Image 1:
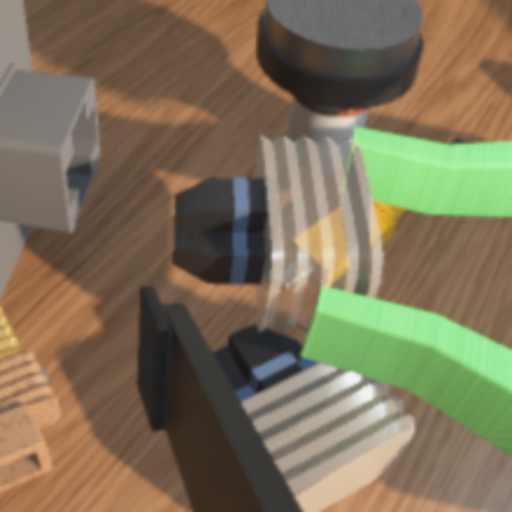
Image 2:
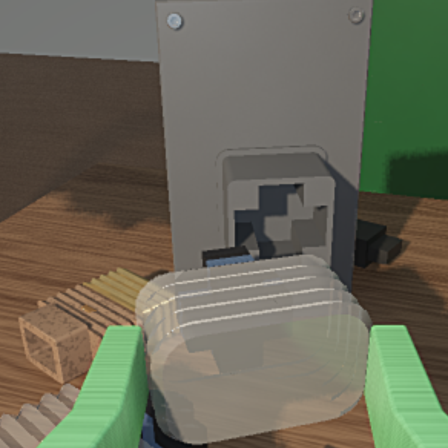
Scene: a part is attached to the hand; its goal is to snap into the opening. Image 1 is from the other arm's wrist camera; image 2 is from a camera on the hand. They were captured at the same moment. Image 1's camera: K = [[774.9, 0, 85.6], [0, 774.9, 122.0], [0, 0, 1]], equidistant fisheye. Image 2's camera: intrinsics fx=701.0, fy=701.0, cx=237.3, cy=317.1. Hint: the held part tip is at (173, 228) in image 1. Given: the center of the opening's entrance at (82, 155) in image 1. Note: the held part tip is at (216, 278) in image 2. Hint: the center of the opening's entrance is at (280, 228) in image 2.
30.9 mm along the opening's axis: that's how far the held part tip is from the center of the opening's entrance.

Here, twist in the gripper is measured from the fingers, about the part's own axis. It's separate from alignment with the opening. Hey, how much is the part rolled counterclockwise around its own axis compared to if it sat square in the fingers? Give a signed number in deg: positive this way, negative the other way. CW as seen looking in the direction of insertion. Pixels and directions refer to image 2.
0
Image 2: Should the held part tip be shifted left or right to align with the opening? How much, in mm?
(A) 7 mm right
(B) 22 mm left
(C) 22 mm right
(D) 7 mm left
C
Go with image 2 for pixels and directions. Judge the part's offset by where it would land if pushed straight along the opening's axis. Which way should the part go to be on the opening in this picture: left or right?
right
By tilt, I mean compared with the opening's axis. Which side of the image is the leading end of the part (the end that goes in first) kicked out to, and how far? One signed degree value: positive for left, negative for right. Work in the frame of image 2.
9°
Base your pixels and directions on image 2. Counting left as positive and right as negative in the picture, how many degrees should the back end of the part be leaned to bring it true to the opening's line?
9°
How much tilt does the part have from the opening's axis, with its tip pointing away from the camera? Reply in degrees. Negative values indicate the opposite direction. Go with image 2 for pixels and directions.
-3
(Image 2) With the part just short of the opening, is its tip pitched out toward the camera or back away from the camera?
Out toward the camera
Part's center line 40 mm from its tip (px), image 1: (326, 231)
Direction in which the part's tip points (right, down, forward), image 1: [-0.99, -0.02, 0.12]
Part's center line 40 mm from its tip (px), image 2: (257, 357)
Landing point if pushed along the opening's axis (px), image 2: (210, 232)
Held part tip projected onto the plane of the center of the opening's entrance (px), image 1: (59, 211)
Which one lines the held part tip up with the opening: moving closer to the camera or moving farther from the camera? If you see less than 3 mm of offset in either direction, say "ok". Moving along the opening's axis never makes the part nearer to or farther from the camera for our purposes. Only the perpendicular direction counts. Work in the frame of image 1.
Farther
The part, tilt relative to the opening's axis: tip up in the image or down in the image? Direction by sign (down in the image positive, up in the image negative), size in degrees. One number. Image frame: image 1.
+7
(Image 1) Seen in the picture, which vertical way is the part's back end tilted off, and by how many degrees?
Up, 7°
